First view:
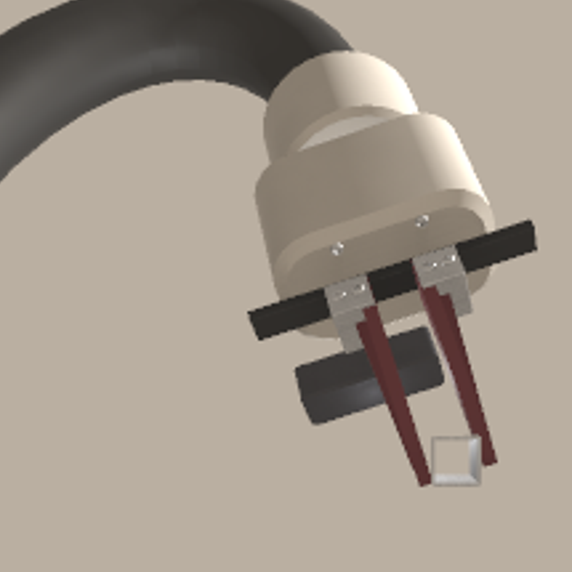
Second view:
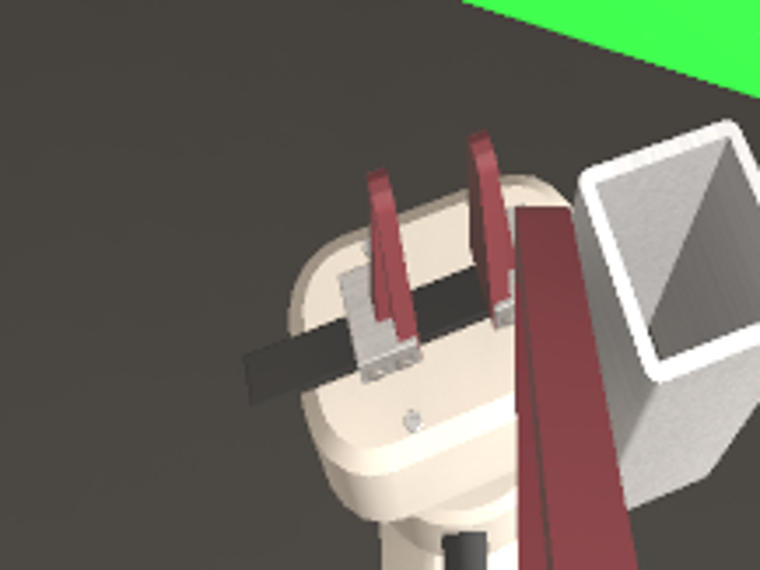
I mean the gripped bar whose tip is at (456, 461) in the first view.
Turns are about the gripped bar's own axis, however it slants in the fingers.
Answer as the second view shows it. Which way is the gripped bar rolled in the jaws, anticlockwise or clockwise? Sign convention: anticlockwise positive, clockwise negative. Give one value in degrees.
17
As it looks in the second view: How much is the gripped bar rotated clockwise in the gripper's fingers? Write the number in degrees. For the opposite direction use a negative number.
-17
